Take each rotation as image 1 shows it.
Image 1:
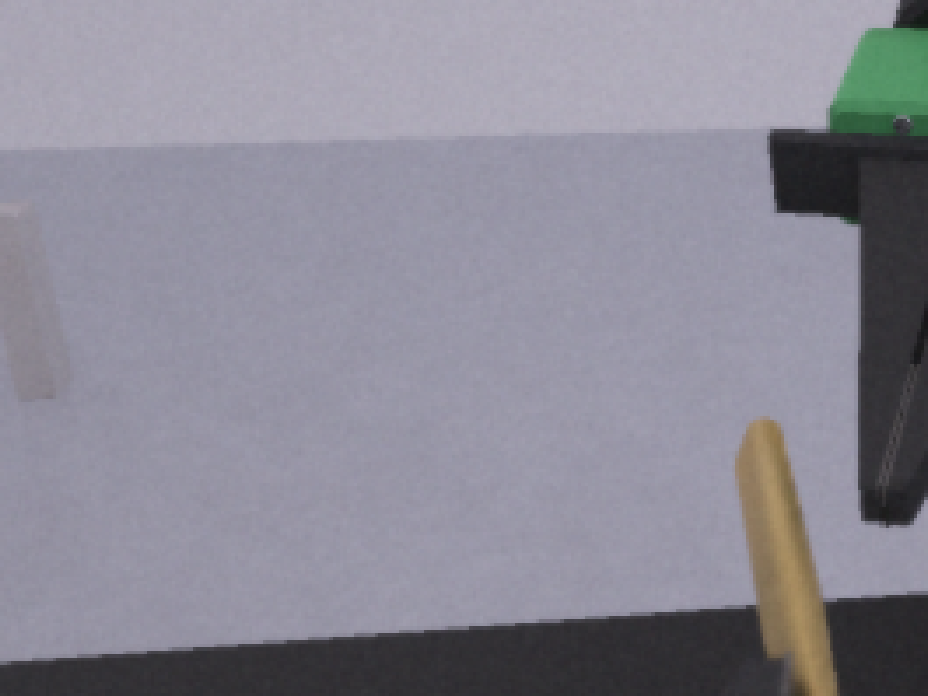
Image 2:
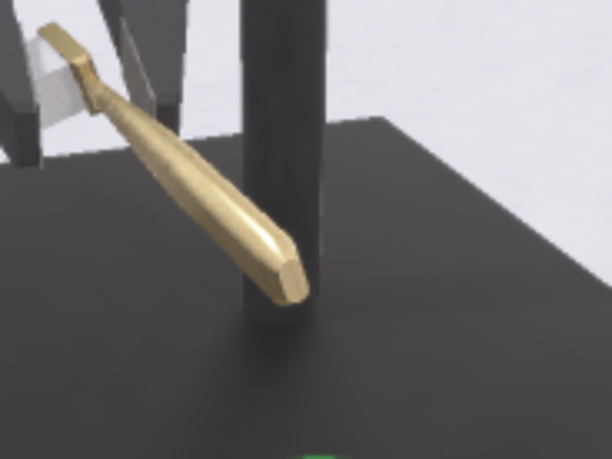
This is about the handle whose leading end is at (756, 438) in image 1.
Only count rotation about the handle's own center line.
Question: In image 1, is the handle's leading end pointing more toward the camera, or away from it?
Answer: Away

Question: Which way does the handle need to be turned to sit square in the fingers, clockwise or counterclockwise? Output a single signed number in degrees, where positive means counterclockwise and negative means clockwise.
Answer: +20

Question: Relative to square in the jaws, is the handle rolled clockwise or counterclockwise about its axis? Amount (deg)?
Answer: 20° clockwise

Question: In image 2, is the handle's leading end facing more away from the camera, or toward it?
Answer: Toward
